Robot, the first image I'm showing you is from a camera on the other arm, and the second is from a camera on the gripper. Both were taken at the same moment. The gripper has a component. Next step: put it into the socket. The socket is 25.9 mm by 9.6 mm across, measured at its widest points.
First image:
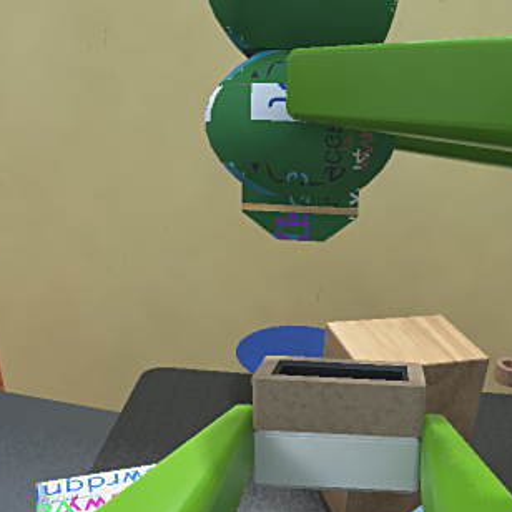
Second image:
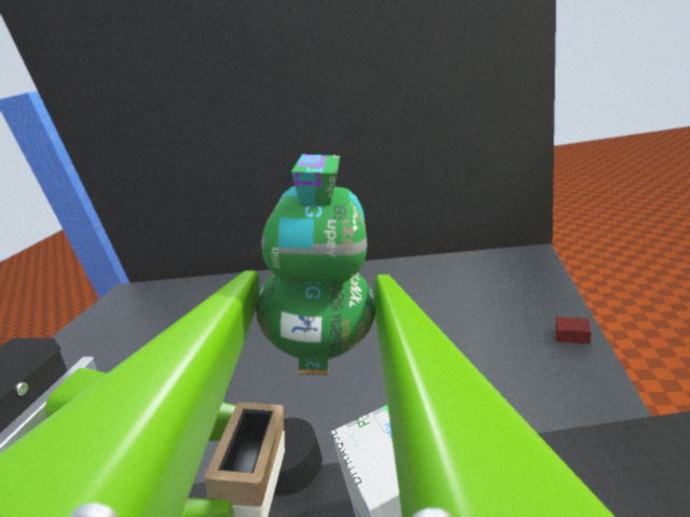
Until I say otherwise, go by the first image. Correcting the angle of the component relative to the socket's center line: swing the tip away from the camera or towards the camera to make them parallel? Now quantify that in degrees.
0 degrees

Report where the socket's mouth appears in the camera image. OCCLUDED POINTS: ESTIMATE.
[341, 370]

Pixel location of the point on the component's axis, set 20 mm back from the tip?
[302, 147]

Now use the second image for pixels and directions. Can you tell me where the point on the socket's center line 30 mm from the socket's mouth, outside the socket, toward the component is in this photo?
[243, 368]

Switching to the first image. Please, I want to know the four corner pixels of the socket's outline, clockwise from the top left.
[283, 361], [402, 367], [403, 379], [276, 373]

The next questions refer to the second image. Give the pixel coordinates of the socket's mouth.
[247, 438]

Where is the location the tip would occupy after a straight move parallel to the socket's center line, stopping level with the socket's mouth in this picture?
[315, 418]

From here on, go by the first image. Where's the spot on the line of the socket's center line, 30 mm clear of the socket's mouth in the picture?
[346, 222]

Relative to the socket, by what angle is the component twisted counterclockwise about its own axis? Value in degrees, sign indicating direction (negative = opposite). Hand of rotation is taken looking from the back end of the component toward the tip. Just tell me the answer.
4

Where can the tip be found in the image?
[301, 240]

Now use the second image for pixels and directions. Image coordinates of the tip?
[315, 365]

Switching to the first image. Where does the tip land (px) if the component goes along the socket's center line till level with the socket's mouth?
[299, 342]

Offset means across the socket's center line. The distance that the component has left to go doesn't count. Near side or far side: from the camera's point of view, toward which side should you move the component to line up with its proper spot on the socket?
Near side

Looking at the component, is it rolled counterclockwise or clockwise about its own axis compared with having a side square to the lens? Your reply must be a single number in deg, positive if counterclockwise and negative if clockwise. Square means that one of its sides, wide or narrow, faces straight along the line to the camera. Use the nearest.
-3

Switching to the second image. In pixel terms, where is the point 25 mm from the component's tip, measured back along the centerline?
[316, 303]

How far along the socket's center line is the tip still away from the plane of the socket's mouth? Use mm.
24 mm
